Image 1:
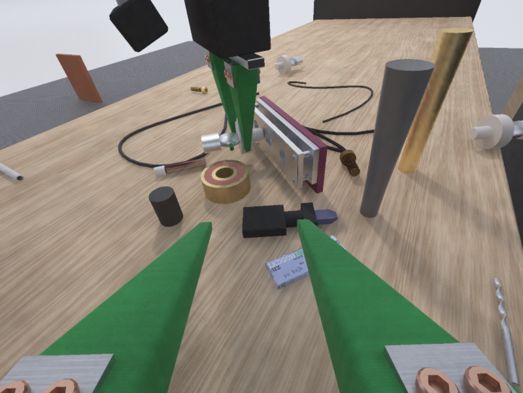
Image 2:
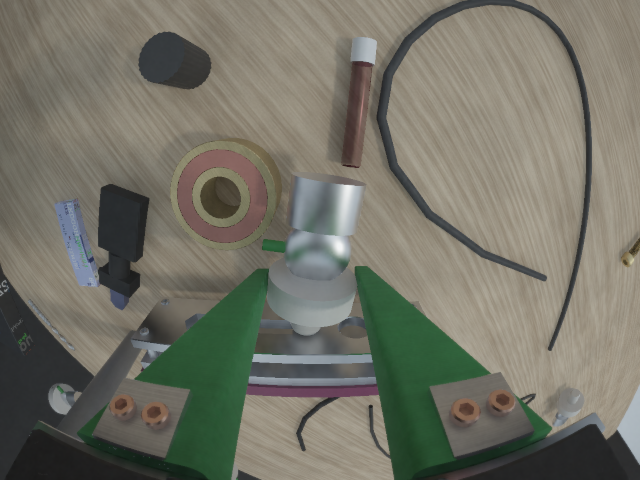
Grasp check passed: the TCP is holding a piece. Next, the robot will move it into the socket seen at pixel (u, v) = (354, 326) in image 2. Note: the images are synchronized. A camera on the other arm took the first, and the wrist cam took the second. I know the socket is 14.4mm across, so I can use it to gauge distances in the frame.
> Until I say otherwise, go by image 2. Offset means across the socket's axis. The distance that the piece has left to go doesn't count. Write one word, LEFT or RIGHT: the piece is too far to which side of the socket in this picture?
LEFT
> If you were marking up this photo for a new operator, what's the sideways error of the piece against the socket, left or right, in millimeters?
Left, 21 mm
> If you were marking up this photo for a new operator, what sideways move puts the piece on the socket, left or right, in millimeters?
Right, 21 mm
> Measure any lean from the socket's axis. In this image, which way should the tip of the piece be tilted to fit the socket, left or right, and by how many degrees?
Right, 8 degrees
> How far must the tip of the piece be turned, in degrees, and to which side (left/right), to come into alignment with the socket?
8 degrees, right
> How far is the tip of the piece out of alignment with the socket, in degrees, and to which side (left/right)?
8 degrees, left
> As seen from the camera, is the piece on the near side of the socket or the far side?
near
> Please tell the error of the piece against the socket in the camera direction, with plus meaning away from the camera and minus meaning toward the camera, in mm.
-2 mm
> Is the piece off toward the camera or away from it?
toward
